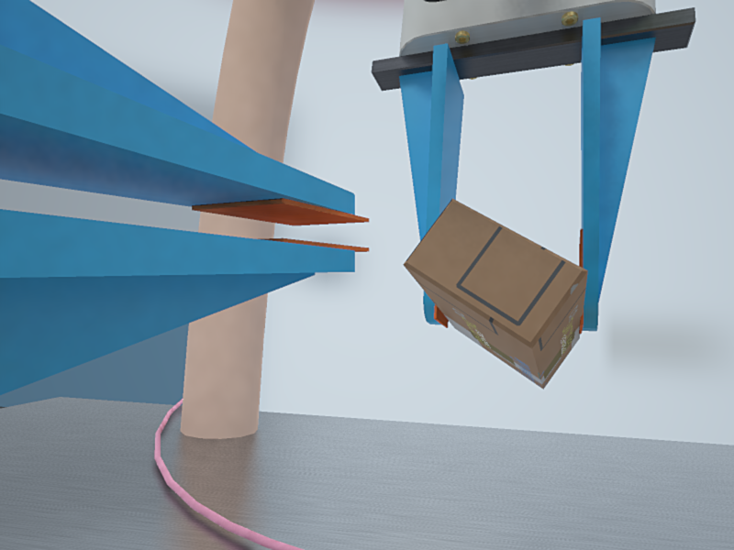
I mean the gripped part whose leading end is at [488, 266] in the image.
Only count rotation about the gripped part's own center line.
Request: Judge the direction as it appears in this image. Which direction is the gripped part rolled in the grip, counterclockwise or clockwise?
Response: Clockwise
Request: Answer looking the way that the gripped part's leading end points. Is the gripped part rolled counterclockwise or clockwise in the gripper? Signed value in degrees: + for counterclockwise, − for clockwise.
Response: 31.9
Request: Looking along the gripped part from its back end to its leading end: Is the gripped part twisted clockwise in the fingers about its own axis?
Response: No
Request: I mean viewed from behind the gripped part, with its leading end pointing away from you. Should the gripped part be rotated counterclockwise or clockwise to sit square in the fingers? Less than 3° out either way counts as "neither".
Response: Clockwise
